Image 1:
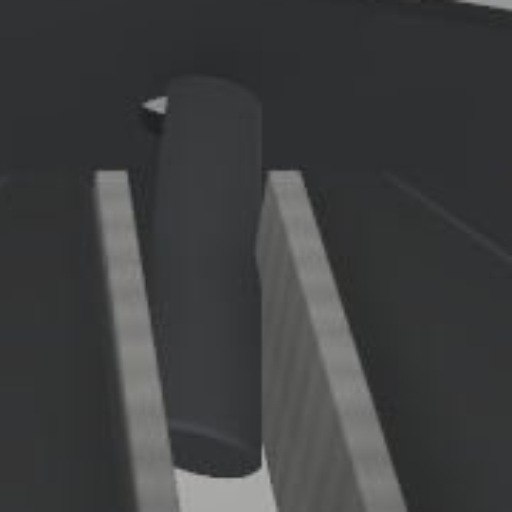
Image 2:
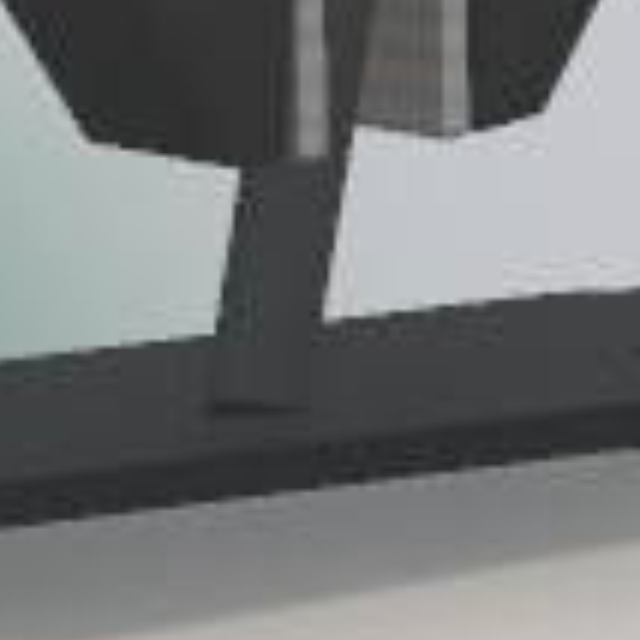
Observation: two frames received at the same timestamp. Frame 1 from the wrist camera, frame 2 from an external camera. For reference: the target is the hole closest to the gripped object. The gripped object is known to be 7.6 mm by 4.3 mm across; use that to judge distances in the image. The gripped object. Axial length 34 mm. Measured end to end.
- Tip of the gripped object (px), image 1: [214, 96]
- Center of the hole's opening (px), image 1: [185, 119]
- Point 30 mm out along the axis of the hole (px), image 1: [255, 435]
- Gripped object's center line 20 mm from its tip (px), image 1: [205, 276]
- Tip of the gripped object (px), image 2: [255, 405]
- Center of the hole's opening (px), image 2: [253, 407]
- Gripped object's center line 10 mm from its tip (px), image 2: [279, 258]
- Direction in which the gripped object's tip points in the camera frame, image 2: [-0.12, 0.95, 0.30]
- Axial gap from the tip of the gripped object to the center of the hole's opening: 0.8 mm
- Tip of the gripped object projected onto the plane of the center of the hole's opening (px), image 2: [255, 418]
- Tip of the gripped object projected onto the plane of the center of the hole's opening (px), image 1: [212, 89]
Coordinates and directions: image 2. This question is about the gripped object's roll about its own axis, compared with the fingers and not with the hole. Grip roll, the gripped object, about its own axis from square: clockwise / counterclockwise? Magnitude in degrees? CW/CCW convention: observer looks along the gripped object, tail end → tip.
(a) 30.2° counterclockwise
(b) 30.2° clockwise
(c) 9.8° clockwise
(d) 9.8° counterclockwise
c
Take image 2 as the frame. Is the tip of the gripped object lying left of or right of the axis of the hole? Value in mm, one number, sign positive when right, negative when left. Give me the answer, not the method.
+0.1
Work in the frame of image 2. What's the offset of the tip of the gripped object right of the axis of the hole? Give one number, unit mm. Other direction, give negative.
+0.1
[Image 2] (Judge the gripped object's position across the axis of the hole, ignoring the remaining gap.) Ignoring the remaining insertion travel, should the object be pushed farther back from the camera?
Yes.
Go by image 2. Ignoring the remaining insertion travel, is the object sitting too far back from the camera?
No.
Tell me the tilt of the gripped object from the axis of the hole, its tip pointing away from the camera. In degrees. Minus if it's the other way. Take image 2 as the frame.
-4.5
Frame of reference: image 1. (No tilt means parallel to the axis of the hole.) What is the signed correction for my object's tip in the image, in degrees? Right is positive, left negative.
-10.3°
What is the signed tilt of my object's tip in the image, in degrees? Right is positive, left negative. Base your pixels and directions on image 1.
10.3°
